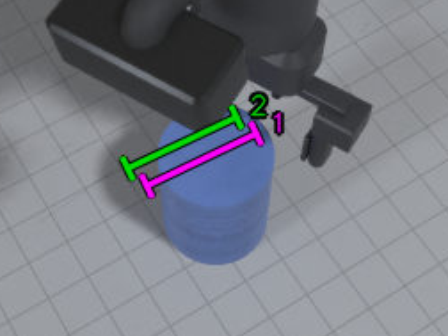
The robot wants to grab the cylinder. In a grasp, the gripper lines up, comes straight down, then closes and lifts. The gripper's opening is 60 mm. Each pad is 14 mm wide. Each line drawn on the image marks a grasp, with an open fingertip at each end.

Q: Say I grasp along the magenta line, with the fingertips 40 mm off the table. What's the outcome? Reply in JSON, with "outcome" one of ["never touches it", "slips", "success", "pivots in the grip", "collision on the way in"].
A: {"outcome": "success"}
